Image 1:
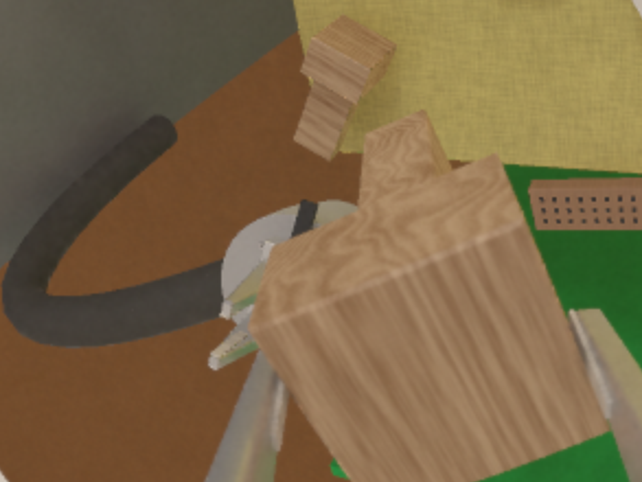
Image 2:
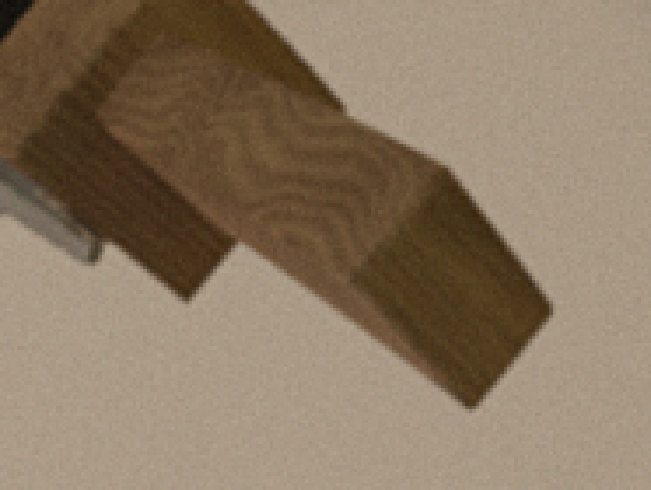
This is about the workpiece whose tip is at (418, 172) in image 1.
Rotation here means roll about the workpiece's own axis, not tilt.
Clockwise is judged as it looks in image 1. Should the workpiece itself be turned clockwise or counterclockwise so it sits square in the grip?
clockwise
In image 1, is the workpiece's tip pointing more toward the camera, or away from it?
away
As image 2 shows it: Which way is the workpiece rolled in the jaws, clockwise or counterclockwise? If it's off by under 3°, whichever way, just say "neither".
clockwise
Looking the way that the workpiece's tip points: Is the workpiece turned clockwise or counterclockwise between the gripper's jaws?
counterclockwise
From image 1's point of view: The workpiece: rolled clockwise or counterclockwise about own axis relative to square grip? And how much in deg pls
counterclockwise, 19°
